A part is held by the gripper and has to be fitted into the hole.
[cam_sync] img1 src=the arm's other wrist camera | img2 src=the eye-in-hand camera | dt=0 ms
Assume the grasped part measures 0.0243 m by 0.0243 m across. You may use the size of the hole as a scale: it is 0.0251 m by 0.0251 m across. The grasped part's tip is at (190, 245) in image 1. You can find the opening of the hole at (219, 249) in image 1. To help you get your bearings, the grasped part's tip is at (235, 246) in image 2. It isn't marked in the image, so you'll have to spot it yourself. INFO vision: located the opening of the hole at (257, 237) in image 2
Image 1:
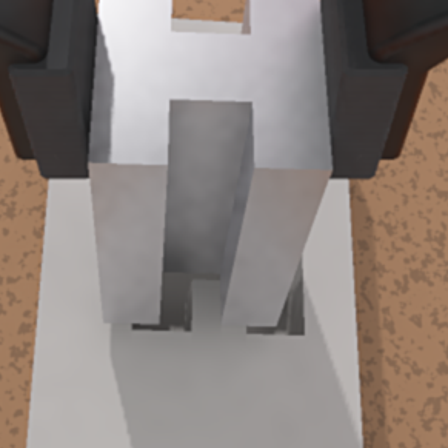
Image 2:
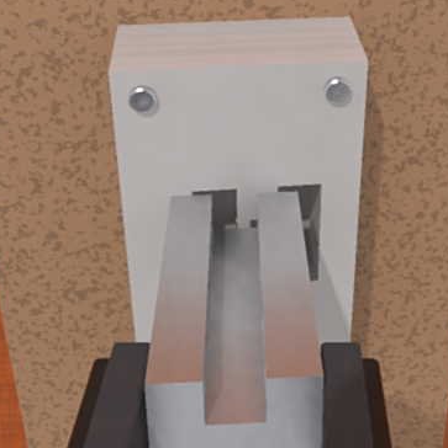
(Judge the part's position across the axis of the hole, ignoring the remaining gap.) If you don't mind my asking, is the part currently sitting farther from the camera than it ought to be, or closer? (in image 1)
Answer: closer

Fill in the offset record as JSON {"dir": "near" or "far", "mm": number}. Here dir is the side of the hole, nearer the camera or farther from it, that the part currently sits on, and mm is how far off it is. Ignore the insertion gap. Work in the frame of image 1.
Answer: {"dir": "near", "mm": 1}

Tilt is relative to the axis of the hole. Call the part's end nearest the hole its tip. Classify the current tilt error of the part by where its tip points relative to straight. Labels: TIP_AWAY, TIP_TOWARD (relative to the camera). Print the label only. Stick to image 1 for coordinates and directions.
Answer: TIP_TOWARD

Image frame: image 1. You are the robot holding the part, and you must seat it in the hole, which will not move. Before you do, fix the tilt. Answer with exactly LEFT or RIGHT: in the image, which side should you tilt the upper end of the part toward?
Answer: RIGHT

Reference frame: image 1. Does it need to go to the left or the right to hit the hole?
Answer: right

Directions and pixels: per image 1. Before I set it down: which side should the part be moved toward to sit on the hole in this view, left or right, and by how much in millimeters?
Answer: Right, 4 millimeters
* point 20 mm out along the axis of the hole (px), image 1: (237, 201)
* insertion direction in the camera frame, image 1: [-0.10, 0.40, 0.91]
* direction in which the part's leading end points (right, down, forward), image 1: [-0.06, 0.50, 0.86]
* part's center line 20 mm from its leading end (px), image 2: (236, 318)
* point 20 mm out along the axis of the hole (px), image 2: (265, 316)
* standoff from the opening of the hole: 2 mm
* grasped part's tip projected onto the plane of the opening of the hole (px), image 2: (235, 240)
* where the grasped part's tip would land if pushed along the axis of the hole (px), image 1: (189, 249)

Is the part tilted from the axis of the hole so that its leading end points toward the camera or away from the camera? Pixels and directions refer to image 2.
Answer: away

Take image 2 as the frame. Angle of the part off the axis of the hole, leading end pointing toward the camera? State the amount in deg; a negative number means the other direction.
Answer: -6

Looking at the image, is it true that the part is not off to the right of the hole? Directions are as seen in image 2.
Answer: Yes

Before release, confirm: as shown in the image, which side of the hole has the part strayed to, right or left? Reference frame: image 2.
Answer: Left
